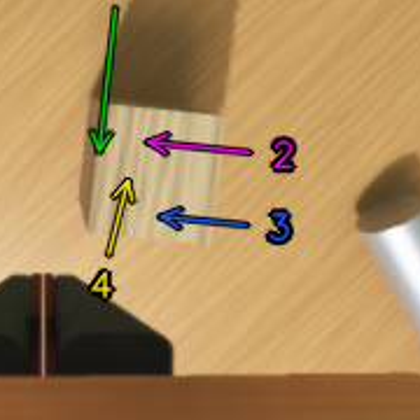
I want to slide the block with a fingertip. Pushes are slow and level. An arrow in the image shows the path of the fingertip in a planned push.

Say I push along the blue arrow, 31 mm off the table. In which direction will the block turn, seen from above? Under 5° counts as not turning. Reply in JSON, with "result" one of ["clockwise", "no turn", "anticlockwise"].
{"result": "clockwise"}
